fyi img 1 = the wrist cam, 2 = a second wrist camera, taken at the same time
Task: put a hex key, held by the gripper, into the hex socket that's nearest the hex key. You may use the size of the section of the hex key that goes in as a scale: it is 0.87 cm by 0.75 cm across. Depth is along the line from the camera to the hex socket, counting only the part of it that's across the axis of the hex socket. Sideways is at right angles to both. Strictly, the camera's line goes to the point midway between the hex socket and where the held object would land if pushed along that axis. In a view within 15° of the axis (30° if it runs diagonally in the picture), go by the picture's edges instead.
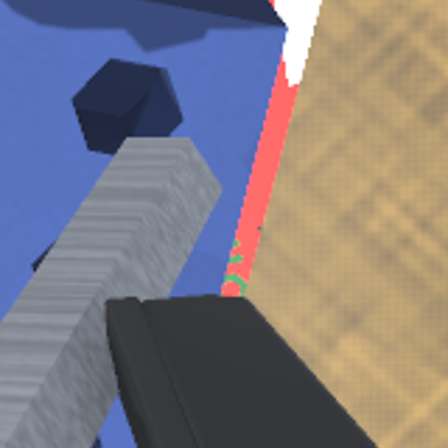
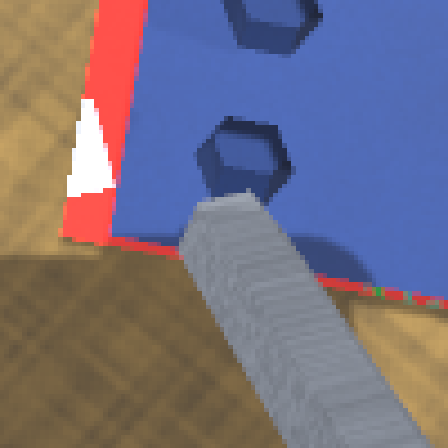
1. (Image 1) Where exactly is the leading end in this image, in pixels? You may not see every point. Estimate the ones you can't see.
[162, 185]
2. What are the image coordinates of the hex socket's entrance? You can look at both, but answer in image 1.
[127, 109]
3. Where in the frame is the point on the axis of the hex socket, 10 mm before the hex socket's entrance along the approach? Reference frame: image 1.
[148, 154]
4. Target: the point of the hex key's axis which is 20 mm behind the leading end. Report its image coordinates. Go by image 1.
[111, 273]
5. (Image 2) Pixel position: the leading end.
[228, 236]
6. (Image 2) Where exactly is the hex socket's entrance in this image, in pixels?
[244, 163]
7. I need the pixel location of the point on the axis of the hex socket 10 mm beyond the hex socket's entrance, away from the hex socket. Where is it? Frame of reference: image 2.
[233, 198]
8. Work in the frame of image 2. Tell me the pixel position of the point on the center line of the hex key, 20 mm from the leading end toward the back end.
[292, 340]
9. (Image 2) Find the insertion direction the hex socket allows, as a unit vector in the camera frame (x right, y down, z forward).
[0.04, -0.21, 0.98]
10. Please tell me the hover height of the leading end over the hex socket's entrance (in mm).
18.0
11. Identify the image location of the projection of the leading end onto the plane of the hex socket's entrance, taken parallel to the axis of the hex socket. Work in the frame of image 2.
[248, 169]
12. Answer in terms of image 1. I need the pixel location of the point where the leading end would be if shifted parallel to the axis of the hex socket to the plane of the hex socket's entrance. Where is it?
[123, 102]
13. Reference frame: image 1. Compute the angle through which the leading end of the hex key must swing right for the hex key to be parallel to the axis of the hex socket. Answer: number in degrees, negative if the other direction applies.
-15
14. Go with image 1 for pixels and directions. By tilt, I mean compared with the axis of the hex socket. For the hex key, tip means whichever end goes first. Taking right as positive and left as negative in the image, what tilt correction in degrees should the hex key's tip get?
-15°
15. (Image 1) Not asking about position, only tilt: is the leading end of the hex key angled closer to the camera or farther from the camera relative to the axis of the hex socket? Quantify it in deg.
12° farther
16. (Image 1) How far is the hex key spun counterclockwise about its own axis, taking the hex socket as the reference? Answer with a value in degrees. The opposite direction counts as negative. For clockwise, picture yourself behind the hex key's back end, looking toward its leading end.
+17
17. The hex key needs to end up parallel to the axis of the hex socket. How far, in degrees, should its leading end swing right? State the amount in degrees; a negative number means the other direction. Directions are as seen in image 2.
+19
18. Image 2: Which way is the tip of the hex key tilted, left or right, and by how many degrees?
Left, 19 degrees
